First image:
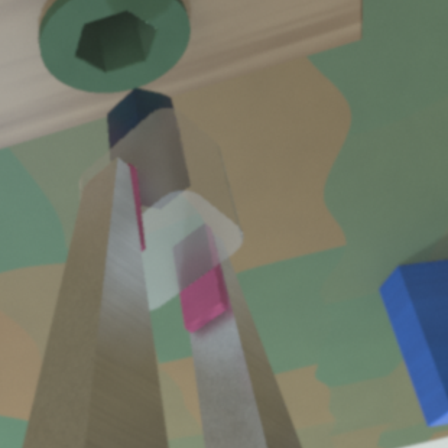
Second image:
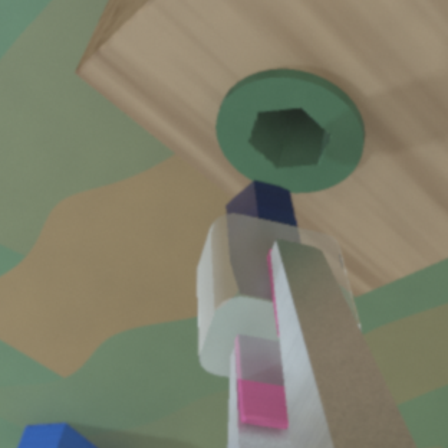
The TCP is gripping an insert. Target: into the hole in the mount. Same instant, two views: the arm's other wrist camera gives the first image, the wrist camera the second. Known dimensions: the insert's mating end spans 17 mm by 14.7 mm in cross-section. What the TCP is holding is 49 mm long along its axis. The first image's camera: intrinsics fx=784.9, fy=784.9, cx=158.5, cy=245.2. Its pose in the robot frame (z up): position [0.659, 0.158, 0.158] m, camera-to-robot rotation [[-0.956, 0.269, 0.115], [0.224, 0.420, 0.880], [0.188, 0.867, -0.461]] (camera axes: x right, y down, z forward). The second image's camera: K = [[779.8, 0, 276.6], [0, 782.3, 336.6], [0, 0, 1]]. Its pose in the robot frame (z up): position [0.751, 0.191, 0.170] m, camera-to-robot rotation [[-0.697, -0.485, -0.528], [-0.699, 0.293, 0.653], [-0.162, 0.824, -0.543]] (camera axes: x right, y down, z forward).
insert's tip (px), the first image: x=141, y=109
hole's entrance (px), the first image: x=116, y=43
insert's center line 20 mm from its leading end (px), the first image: x=148, y=160
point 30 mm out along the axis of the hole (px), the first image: x=139, y=150
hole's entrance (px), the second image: x=289, y=139
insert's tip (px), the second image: x=260, y=201
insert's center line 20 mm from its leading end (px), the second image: x=267, y=252
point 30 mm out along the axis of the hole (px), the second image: x=267, y=238
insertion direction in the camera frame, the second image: [0.16, -0.82, 0.54]
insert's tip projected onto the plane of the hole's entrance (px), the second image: x=270, y=158
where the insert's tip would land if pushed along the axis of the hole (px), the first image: x=131, y=62

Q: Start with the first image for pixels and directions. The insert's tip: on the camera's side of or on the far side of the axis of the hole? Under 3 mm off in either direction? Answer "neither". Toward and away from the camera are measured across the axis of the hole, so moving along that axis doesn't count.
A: far side

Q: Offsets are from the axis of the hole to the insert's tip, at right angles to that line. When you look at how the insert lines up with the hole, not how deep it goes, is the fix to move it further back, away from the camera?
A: No

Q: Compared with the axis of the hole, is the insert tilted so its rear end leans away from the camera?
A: no

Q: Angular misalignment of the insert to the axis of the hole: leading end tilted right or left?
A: right

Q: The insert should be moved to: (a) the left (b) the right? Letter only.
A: a
